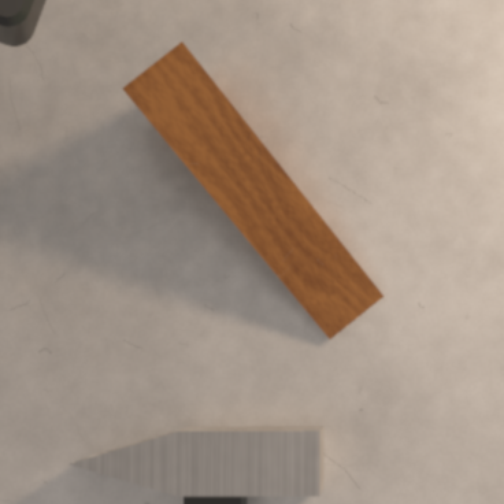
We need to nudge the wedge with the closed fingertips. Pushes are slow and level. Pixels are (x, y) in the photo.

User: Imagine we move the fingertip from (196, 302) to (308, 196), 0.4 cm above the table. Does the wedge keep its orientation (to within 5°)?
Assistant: No.
